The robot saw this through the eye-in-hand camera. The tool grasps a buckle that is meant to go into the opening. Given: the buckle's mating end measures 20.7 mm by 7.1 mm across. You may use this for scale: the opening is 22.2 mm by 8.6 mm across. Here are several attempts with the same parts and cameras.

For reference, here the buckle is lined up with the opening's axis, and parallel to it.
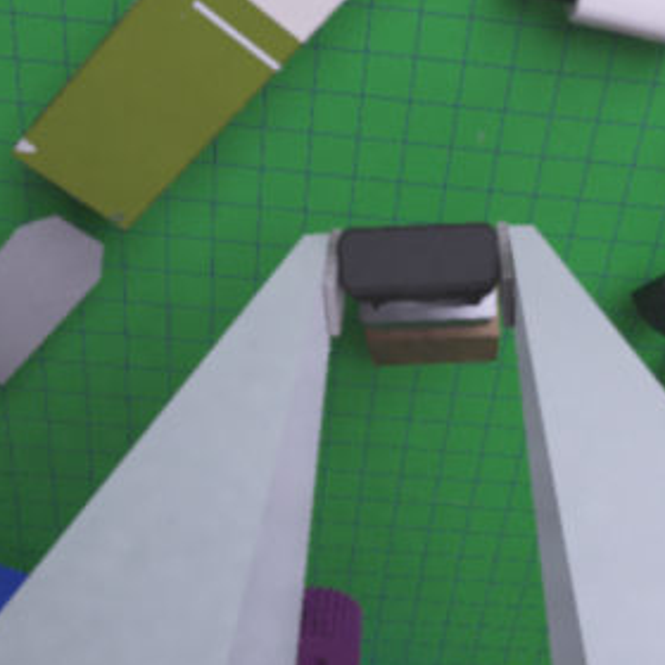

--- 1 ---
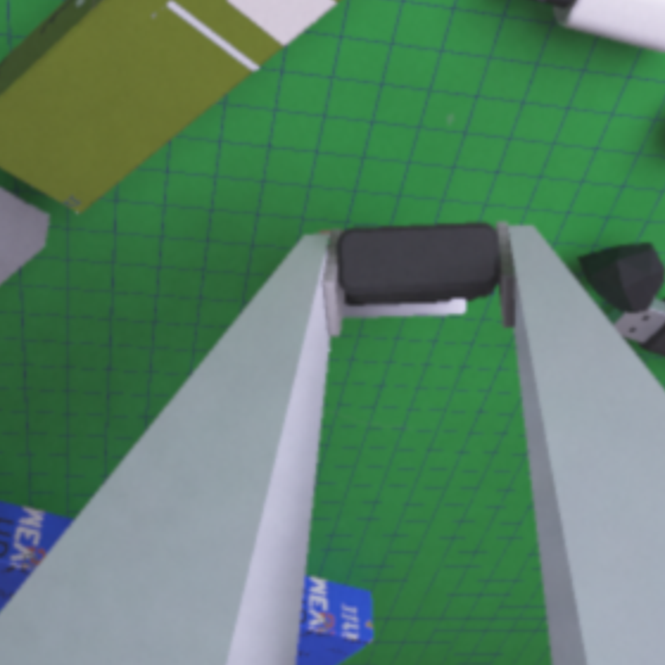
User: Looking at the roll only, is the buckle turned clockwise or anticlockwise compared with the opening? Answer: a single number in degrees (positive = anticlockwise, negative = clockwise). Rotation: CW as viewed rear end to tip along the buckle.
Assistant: 1
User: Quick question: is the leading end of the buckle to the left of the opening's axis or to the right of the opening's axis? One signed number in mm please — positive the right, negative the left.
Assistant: 5.0
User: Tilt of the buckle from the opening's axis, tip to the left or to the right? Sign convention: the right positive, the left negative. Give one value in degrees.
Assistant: 8
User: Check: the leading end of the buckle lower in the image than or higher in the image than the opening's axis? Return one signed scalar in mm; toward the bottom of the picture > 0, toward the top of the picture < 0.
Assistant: -0.1
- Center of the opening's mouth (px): (398, 282)
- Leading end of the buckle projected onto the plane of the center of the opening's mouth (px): (423, 281)
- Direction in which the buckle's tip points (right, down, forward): [0.01, 0.24, 0.97]
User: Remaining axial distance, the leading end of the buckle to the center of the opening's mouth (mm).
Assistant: Unclear from nearly end-on: roughly 0 to 14 mm. A look from the side would help.

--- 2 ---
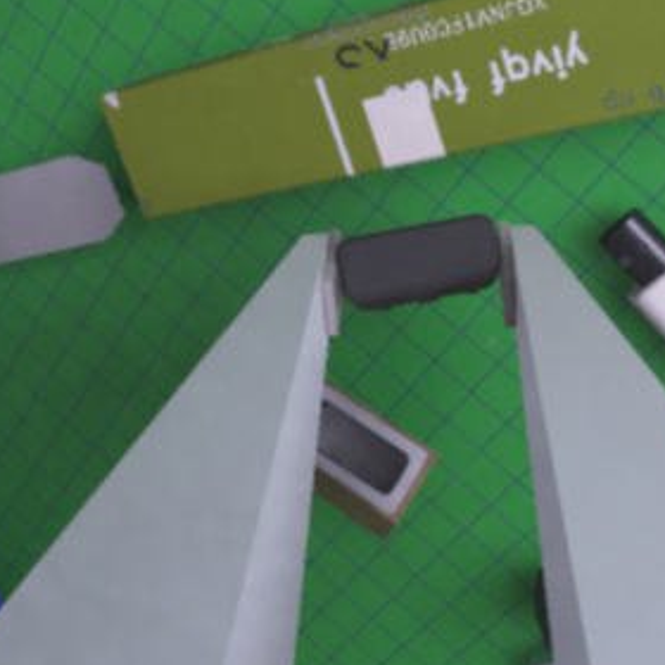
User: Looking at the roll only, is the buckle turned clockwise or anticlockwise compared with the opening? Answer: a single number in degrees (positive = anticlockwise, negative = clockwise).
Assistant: 43
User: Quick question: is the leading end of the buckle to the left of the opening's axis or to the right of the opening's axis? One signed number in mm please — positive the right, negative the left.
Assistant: 13.7
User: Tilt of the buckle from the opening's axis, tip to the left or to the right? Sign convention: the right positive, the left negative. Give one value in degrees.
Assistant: 3
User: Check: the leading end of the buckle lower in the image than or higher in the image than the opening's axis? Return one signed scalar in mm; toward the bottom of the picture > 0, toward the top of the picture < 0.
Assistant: -29.4
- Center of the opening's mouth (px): (351, 445)
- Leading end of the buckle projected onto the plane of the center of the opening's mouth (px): (425, 291)
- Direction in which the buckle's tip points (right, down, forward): [0.01, 0.24, 0.97]
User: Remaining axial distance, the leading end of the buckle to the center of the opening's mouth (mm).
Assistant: Unclear from nearly end-on: roughly 0 to 16 mm. A look from the side would help.

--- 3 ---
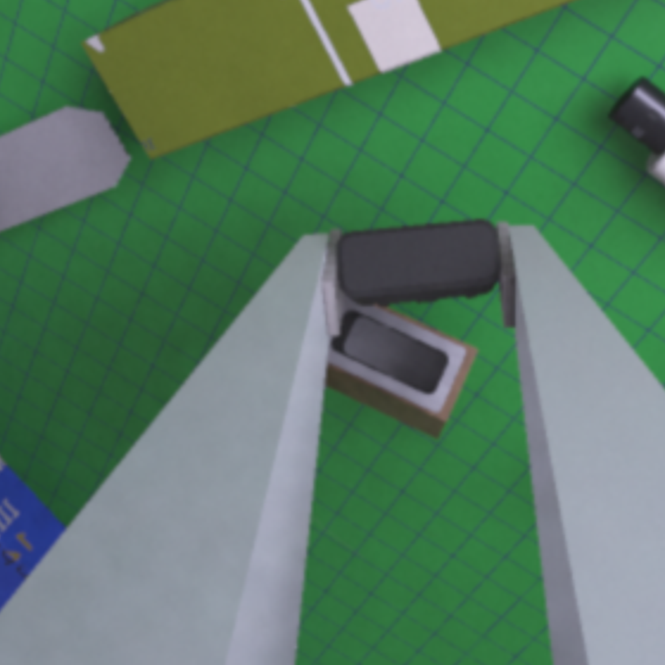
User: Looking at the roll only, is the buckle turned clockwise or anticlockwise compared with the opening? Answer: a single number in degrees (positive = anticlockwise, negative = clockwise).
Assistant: 30
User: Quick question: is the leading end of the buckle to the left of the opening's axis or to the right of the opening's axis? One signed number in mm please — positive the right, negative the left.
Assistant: 6.9
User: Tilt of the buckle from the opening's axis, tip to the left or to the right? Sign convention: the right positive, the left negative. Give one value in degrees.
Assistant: 0
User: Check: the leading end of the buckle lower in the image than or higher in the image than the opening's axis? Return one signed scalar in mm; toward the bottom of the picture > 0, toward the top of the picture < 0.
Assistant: -12.7
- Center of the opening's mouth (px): (389, 351)
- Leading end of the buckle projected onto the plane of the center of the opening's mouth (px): (426, 284)
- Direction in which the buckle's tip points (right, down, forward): [0.01, 0.24, 0.97]
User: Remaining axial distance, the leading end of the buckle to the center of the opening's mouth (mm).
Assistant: Unclear from nearly end-on: roughly 0 to 9 mm. A look from the side would help.

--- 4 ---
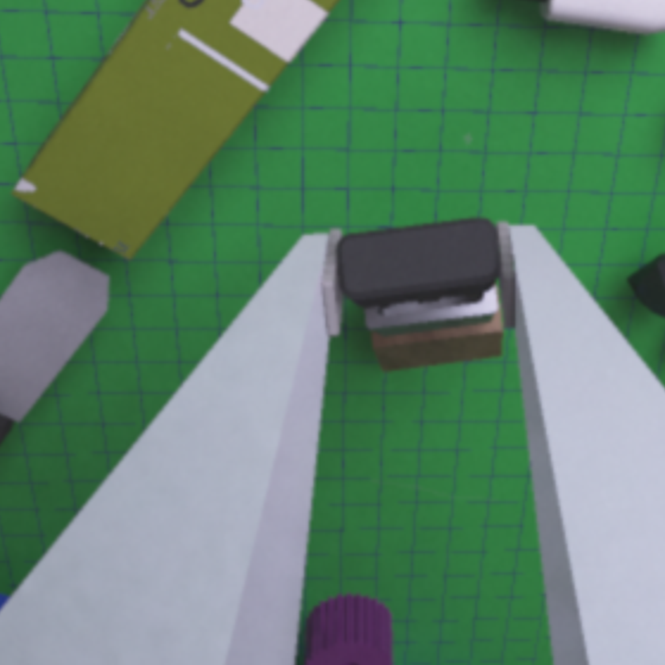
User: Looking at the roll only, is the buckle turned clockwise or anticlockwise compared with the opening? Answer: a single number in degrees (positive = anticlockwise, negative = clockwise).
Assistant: 0
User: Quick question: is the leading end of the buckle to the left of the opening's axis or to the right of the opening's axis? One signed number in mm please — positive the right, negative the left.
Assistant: -0.1
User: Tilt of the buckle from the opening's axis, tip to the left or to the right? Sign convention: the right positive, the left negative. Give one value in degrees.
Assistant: 0
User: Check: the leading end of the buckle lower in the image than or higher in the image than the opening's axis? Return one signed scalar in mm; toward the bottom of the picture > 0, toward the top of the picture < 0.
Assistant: 0.2
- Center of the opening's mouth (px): (428, 288)
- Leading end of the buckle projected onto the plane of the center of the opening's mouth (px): (428, 288)
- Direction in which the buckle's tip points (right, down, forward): [0.01, 0.24, 0.97]
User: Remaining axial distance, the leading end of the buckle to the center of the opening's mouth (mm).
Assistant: Unclear from nearly end-on: roughly 0 to 18 mm. A look from the side would help.

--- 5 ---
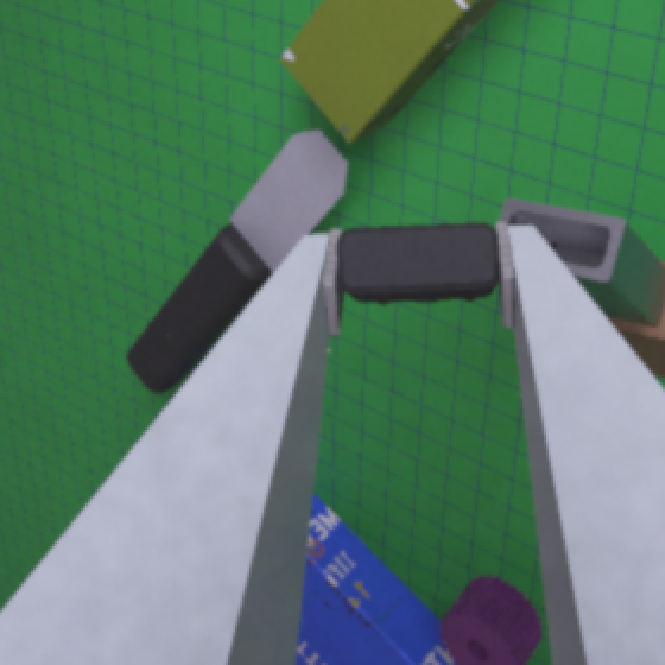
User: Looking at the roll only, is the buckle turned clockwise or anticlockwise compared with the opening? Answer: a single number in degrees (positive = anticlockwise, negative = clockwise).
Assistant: 20
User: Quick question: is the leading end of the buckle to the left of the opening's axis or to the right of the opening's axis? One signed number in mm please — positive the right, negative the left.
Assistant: -22.4
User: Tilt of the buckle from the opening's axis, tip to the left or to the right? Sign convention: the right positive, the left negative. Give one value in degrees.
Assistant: -25
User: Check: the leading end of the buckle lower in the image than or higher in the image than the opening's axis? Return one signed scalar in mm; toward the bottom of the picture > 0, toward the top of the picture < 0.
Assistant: 9.7
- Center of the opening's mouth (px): (555, 238)
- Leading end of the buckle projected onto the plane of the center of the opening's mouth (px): (453, 300)
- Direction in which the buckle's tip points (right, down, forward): [0.01, 0.24, 0.97]
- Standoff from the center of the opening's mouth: 11.9 mm

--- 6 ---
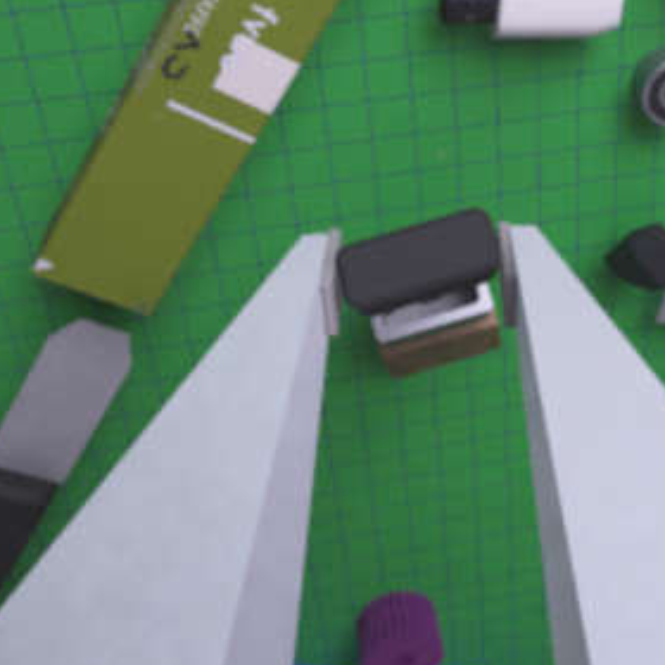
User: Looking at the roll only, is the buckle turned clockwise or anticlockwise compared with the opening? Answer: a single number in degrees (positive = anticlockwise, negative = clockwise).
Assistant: 0
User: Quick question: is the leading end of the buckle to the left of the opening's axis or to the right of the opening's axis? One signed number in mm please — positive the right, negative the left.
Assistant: 0.4
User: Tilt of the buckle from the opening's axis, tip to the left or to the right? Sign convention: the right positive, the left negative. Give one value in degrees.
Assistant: 0
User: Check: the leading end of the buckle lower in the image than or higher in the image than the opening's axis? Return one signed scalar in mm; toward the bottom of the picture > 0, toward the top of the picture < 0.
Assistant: -0.2
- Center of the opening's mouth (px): (428, 297)
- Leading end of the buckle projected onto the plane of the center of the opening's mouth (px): (429, 296)
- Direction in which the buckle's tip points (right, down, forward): [0.01, 0.24, 0.97]
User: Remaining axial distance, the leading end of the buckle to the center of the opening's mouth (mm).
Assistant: Unclear from nearly end-on: roughly 16 to 39 mm. A look from the side would help.

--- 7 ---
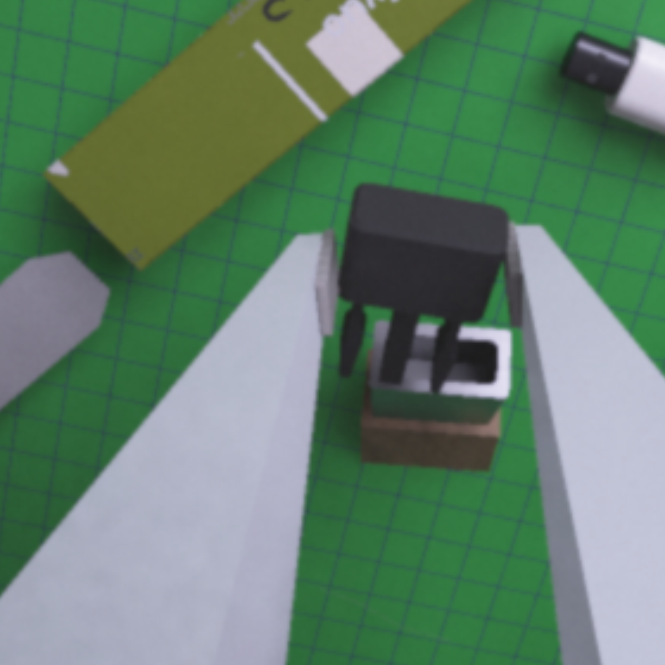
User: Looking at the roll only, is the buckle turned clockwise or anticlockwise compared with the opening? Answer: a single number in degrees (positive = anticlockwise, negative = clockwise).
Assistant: -3
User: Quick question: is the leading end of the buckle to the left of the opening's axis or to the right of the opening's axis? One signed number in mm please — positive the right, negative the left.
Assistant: -9.4
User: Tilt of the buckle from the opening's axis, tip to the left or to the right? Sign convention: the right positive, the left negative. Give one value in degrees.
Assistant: -7
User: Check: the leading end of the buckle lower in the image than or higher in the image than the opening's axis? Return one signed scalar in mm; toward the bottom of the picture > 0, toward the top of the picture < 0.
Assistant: 3.7
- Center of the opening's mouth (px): (441, 358)
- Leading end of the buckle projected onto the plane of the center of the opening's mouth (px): (391, 377)
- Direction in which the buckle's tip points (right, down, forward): [-0.18, 0.71, 0.68]
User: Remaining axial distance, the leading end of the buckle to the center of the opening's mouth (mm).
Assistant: Unclear from nearly end-on: roughly 0 to 17 mm. A look from the side would help.
